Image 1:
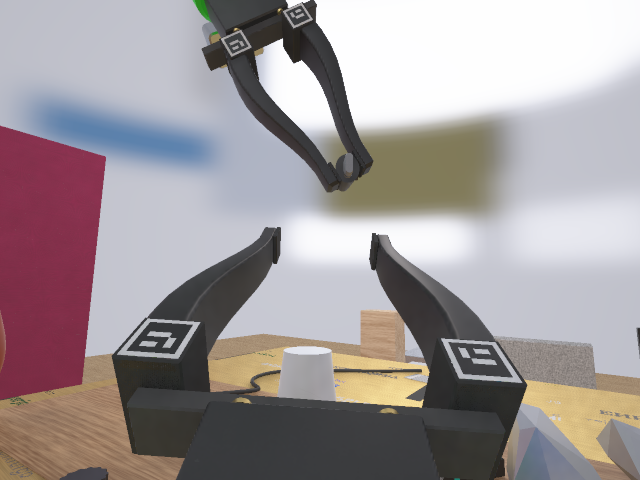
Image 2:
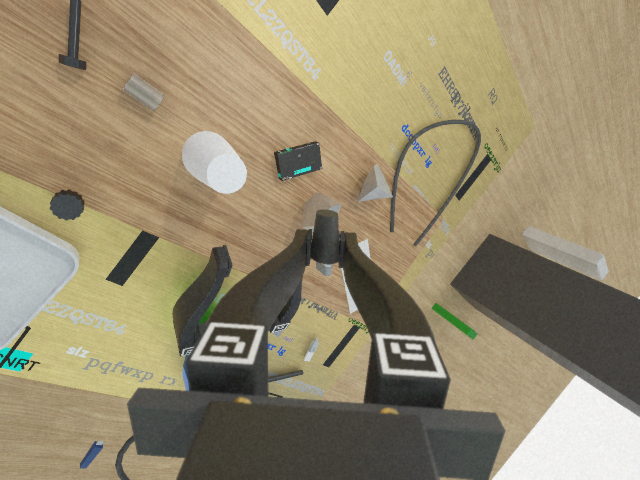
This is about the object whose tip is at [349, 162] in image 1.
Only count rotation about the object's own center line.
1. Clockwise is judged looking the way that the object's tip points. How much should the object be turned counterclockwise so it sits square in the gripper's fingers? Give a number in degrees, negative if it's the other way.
-31
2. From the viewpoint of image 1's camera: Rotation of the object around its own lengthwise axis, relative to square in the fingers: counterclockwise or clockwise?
Clockwise
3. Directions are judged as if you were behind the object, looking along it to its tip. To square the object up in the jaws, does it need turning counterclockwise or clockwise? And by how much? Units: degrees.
31° clockwise
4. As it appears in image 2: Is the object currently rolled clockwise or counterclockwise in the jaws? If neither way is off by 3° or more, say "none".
Counterclockwise
